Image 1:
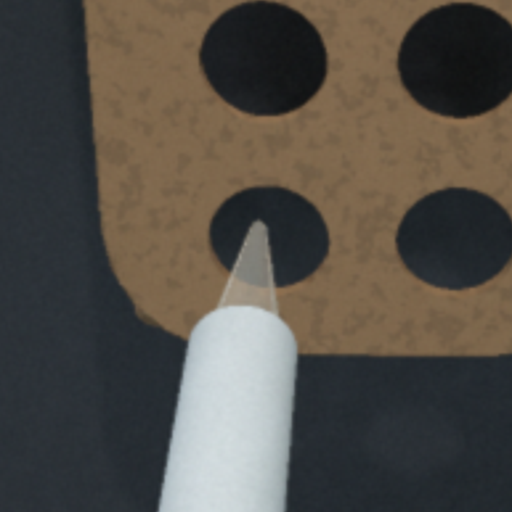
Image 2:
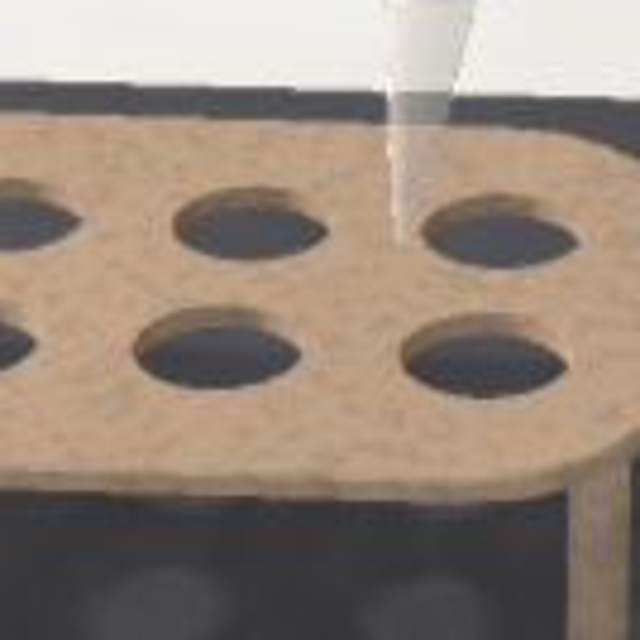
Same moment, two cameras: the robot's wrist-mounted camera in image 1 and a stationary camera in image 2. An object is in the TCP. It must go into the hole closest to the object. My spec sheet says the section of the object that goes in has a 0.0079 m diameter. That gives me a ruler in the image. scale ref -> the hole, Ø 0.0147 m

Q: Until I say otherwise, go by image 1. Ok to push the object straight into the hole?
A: No. Tilt the object's tail end 6° towards the camera, pivoting on its tip. Move the object 7 mm away from the camera. Then guide it straight in.
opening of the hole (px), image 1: [268, 241]
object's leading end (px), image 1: [258, 226]
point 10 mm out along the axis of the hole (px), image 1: [262, 277]
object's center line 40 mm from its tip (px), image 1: [230, 447]
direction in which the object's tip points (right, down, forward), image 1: [0.00, -0.55, 0.84]
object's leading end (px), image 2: [403, 239]
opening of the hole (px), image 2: [485, 354]
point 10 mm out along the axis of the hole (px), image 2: [485, 248]
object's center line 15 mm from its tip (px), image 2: [421, 73]
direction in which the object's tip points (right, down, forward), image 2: [-0.13, 0.86, 0.50]
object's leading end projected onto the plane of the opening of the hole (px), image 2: [405, 353]
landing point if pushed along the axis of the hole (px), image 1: [266, 189]
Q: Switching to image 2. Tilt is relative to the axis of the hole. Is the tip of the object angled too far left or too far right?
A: Too far left
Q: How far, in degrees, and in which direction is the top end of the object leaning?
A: 7° to the right
